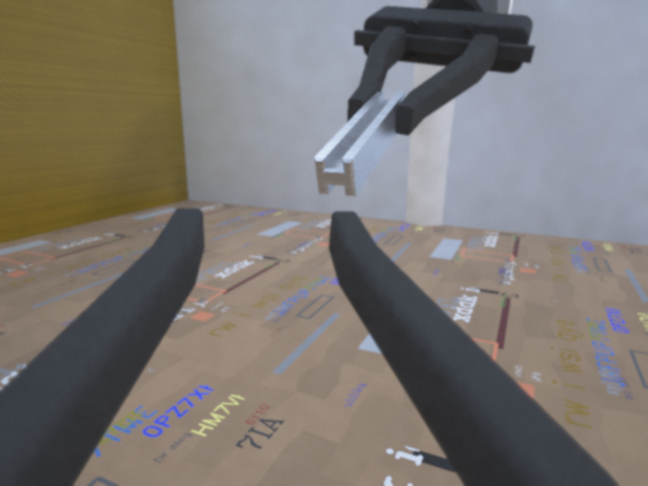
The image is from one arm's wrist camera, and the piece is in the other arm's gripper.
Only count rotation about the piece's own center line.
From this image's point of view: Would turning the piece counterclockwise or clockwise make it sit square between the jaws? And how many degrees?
Clockwise, 7°
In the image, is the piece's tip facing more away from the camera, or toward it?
Toward
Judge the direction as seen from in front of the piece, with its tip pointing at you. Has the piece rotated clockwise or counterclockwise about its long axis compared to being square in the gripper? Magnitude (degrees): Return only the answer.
Counterclockwise, 7°
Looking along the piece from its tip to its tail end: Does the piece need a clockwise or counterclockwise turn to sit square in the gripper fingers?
Clockwise
